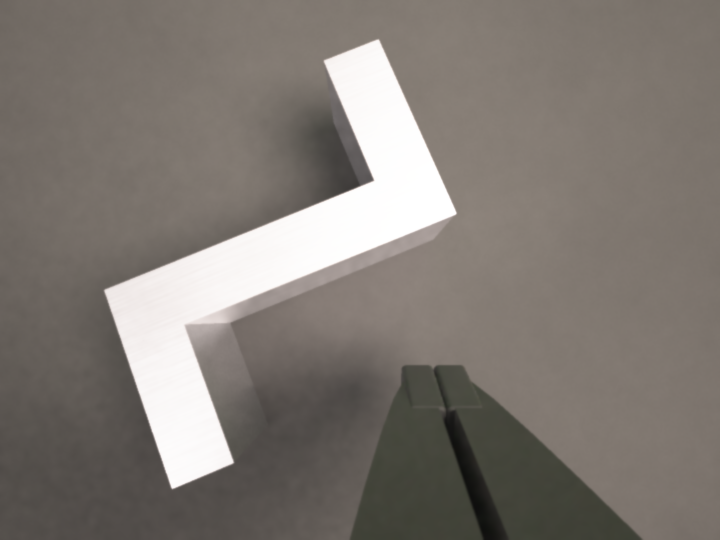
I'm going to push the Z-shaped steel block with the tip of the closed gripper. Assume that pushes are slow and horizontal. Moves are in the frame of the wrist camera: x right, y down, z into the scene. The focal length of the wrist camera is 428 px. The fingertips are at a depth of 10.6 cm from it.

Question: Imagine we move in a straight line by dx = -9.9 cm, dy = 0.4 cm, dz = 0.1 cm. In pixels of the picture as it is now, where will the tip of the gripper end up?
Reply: (36, 413)

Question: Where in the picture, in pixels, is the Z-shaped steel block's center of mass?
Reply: (293, 261)

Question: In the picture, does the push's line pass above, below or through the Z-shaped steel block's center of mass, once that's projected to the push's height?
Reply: Below it

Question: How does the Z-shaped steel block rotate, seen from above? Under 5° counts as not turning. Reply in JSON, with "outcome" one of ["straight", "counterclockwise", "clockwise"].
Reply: {"outcome": "clockwise"}
